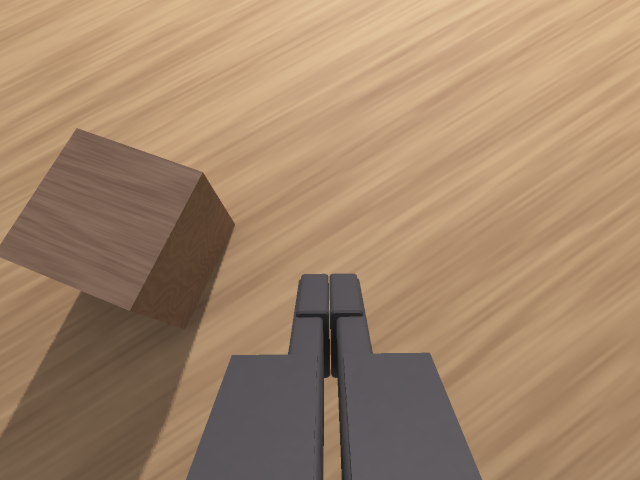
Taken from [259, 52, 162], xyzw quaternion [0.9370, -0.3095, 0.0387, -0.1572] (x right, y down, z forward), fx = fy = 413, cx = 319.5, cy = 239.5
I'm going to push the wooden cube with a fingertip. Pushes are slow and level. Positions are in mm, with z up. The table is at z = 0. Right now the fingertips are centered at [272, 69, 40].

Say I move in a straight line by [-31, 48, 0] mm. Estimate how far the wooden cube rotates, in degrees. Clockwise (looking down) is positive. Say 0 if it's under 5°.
0

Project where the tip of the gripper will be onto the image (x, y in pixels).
[157, 238]

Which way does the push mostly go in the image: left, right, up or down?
left

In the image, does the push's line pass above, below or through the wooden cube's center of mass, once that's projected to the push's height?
Through it
